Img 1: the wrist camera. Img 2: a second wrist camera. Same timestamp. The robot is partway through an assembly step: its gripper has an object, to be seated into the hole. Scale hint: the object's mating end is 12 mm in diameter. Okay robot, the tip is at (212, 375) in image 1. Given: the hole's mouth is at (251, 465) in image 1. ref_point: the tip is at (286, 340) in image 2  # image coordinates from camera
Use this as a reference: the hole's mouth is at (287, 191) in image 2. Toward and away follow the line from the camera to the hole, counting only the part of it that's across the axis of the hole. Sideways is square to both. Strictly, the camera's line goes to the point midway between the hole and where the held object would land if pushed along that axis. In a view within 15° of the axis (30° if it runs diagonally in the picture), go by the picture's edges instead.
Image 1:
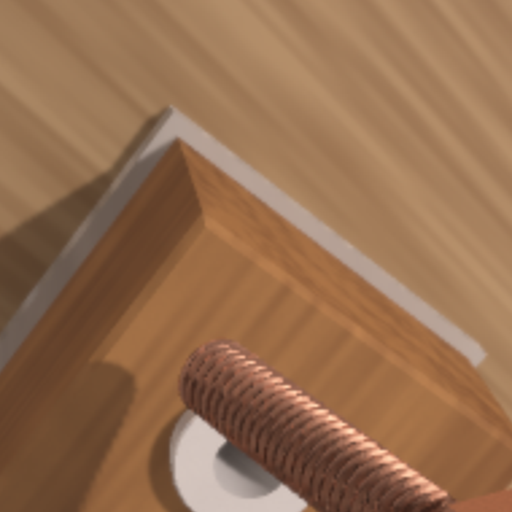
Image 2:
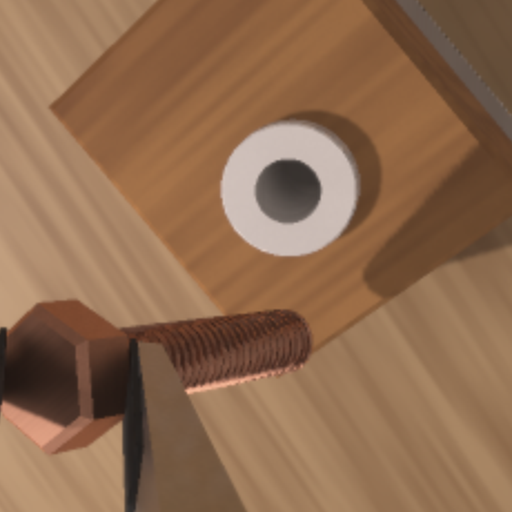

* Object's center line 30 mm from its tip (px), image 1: (344, 474)
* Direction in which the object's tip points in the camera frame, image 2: [0.71, -0.08, 0.70]
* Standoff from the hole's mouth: 15.5 mm
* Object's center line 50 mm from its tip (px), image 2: (95, 371)
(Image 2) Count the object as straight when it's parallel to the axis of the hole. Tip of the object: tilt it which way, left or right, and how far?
28.2° to the left
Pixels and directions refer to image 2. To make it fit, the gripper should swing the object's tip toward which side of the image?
Left
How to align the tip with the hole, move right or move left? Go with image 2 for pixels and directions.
Left
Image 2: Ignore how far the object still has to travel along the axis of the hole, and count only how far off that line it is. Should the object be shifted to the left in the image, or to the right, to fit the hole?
It should be shifted to the left.
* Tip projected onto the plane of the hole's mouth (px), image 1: (201, 333)
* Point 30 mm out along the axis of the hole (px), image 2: (260, 230)
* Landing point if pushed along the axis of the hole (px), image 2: (298, 314)
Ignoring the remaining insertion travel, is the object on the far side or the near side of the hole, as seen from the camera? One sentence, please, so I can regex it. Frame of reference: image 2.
It is on the far side.
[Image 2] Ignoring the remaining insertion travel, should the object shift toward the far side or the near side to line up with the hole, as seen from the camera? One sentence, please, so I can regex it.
It should shift toward the near side.
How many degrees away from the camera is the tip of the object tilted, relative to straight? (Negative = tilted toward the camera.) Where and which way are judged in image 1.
-12.4°
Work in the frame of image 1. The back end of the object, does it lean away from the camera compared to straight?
Yes
